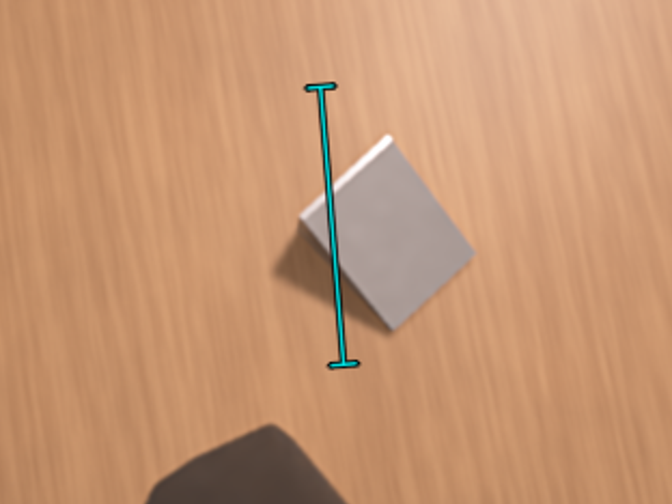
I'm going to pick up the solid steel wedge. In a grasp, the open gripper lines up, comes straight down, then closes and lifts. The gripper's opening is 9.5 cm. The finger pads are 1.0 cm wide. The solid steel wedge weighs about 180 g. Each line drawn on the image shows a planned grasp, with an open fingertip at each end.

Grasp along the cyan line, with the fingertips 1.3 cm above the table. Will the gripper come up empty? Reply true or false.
true
